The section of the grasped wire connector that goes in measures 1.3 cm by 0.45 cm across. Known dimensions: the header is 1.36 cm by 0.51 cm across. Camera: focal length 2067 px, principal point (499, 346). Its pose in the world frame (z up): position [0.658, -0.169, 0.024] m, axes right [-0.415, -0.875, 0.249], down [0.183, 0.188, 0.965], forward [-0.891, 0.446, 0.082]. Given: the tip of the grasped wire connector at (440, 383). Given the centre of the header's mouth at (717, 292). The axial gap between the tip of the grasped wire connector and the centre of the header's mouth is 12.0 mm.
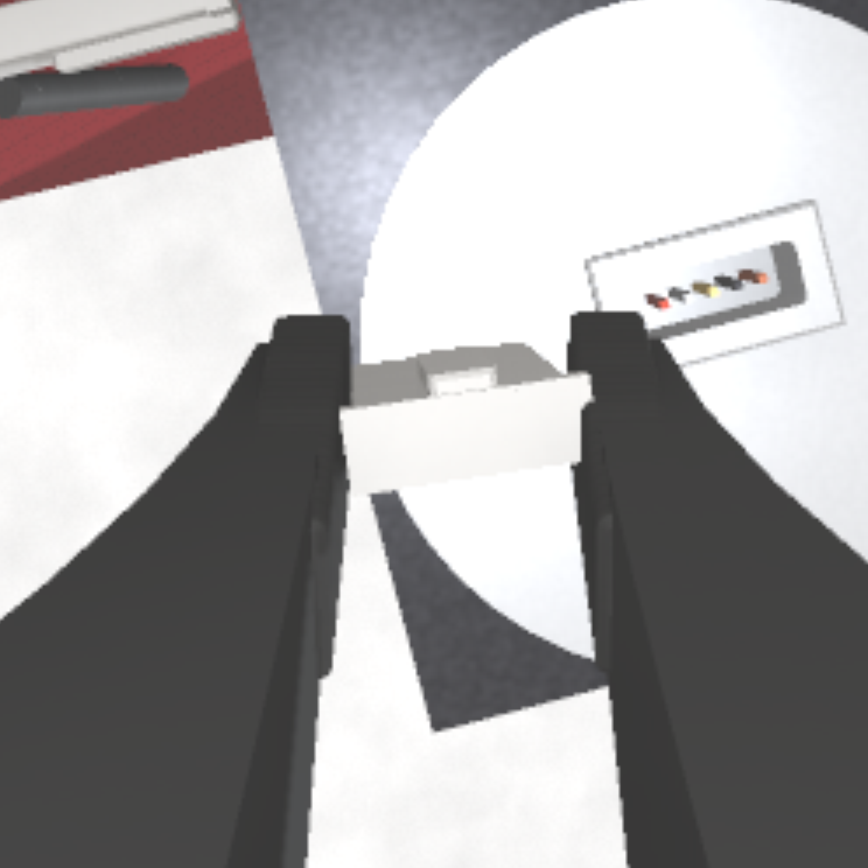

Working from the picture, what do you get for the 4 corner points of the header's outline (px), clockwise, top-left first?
(624, 282), (793, 238), (809, 302), (640, 346)
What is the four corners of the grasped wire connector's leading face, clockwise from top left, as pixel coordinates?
(345, 366), (526, 339), (534, 401), (355, 428)
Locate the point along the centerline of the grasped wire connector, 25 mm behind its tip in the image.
(465, 426)
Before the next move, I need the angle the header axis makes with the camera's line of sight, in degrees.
9°
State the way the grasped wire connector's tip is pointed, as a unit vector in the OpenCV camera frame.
[-0.09, -0.08, 0.99]
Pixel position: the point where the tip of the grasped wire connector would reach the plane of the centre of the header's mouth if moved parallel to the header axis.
(437, 369)
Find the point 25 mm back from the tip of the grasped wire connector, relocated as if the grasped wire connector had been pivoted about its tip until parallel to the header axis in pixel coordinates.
(448, 421)
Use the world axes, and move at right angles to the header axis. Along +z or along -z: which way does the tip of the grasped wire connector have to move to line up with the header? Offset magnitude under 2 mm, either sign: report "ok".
ok
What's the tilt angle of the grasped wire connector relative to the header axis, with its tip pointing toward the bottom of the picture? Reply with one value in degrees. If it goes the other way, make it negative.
-1
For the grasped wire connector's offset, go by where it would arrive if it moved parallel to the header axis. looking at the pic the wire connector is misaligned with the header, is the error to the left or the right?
to the left
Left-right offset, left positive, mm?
22 mm
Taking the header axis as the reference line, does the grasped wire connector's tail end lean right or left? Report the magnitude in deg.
right, 2°
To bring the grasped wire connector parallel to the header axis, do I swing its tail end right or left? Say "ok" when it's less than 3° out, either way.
ok
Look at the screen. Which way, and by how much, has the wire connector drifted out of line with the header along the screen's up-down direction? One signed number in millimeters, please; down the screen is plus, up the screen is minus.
+6 mm
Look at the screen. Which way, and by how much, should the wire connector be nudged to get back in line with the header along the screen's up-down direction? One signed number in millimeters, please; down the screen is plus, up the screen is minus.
-6 mm
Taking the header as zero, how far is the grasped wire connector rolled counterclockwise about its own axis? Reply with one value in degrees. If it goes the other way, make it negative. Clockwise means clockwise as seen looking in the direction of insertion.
-6
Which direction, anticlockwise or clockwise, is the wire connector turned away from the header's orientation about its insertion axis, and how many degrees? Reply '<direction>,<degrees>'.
clockwise,6
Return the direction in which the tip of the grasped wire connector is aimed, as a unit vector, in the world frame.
[-0.86, 0.50, -0.02]
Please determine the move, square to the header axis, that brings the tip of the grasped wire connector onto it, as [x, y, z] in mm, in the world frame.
[-10.6, -19.8, -0.3]
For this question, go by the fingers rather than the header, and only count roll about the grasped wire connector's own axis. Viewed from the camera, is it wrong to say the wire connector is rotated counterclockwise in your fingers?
No
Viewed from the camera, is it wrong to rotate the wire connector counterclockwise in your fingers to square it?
Yes
